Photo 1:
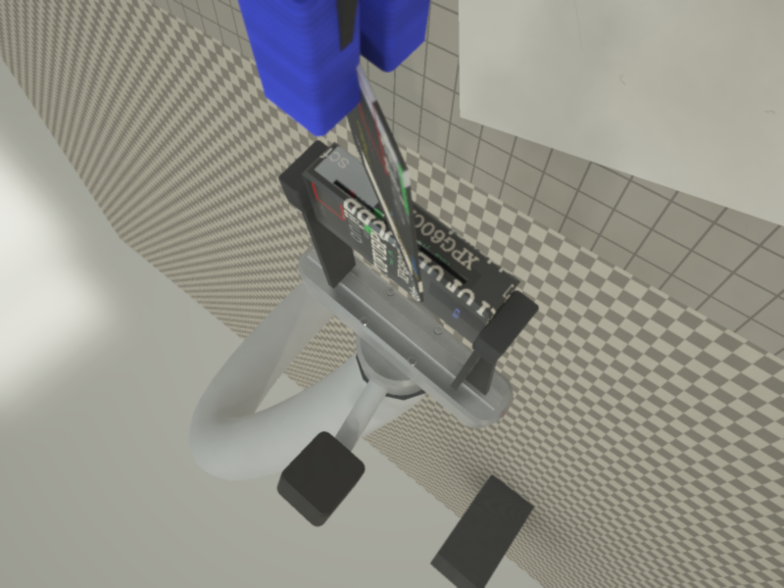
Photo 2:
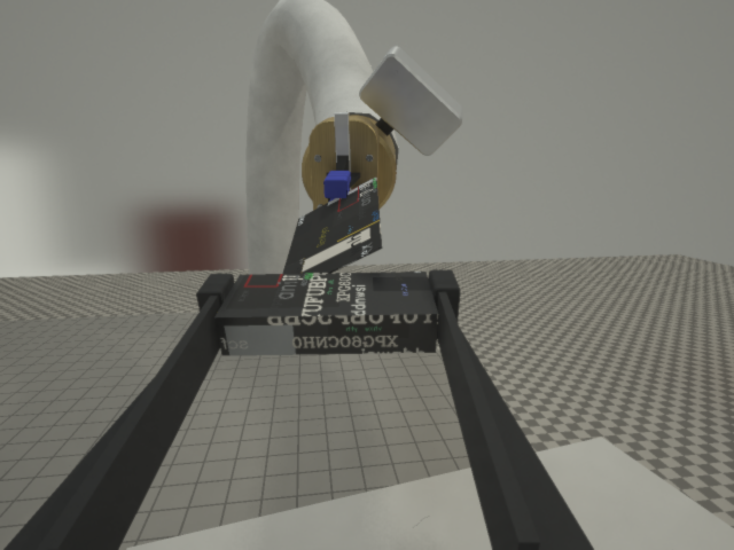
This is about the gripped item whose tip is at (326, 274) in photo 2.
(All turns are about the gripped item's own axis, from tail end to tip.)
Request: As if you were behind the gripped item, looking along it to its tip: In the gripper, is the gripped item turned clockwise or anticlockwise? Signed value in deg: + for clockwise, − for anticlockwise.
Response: 28
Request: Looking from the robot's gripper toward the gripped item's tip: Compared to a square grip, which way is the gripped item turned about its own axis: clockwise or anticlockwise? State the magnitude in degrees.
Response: 28° clockwise
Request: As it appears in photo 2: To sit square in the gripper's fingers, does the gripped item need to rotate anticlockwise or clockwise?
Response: clockwise
